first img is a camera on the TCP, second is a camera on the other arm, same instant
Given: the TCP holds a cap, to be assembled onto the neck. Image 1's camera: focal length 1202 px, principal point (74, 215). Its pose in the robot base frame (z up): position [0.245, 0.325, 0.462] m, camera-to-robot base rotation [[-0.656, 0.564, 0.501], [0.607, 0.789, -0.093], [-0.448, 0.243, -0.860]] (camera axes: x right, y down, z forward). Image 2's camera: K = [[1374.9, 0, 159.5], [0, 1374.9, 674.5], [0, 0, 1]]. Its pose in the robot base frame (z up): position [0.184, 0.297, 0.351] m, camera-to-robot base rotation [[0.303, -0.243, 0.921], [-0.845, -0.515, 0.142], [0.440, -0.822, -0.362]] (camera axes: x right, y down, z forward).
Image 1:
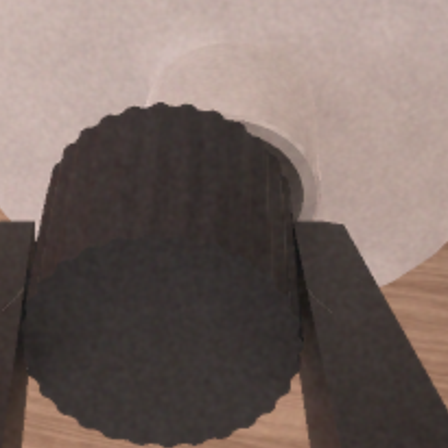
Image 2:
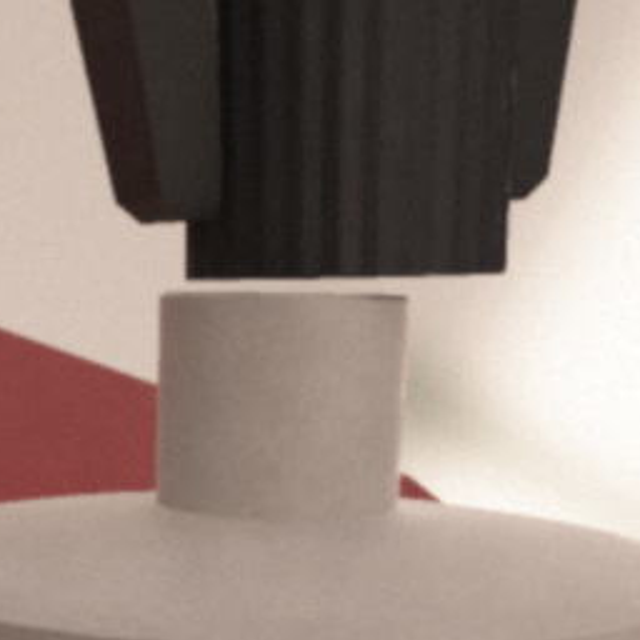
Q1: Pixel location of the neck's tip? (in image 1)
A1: (225, 197)
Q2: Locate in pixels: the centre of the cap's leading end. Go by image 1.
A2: (167, 207)
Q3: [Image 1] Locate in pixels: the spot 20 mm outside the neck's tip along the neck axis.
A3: (219, 312)
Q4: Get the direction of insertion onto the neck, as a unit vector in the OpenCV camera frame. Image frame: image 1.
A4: [0.13, -0.57, 0.81]
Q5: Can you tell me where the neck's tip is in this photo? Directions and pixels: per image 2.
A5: (284, 293)
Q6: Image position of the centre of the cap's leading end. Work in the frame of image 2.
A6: (343, 277)
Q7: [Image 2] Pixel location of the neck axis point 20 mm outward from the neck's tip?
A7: (294, 28)
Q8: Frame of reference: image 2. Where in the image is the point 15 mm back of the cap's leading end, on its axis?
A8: (346, 85)
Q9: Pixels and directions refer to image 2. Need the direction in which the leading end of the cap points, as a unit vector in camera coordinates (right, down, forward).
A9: [0.02, 0.96, 0.27]
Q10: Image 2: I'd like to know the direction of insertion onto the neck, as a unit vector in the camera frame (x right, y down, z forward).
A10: [-0.02, 0.97, 0.26]
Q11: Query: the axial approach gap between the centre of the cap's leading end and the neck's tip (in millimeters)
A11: 1.4
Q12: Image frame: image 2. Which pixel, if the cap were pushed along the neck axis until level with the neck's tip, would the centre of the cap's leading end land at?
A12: (342, 294)
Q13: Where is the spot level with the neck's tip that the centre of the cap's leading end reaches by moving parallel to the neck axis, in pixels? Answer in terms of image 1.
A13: (168, 200)
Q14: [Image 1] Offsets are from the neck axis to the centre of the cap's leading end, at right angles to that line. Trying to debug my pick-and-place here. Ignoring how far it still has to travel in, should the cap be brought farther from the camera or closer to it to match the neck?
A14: Closer
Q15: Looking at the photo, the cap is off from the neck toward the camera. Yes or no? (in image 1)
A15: No
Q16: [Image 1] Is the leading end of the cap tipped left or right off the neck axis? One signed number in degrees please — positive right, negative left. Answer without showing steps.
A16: -2
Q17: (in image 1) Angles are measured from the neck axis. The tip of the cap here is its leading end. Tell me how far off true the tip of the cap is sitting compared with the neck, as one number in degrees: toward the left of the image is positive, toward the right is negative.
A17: 2°
